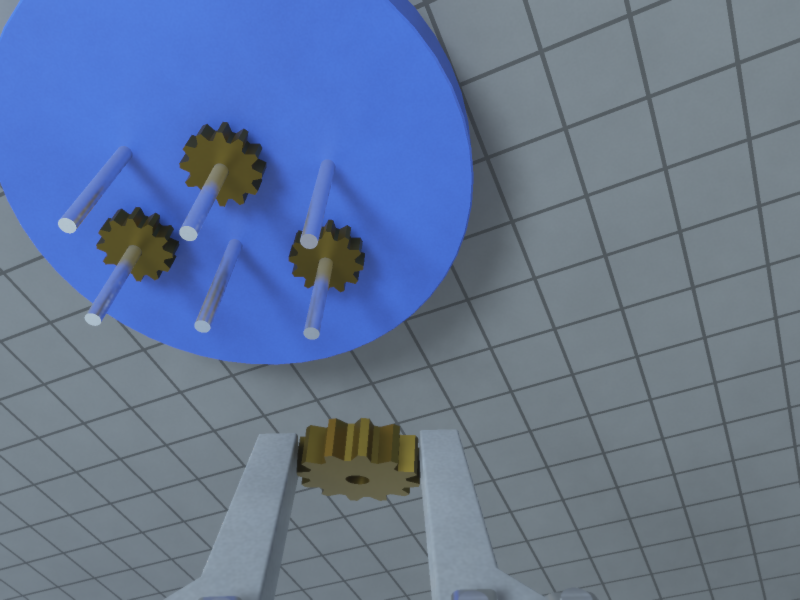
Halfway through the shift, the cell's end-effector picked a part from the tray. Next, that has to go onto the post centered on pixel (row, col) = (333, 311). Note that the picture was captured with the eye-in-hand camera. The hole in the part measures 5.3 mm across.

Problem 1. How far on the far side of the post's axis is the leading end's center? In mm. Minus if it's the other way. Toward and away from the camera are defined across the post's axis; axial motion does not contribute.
-24.8

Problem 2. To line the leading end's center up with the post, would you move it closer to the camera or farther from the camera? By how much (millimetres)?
Farther, 24.8 mm

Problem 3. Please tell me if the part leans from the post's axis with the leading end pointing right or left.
Left

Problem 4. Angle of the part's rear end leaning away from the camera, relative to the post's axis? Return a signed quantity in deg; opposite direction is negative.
17.5

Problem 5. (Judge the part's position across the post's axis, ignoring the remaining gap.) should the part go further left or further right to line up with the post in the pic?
further left
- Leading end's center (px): [360, 444]
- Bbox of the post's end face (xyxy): [303, 327, 319, 339]
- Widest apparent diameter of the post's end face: 16 px
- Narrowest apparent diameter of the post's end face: 12 px
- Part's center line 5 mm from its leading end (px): [358, 465]
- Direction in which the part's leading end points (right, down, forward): [0.05, -0.82, 0.57]
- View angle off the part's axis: 66.9 degrees
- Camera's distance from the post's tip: 22.2 cm
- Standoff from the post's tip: 63.4 mm
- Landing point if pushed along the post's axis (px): [377, 279]
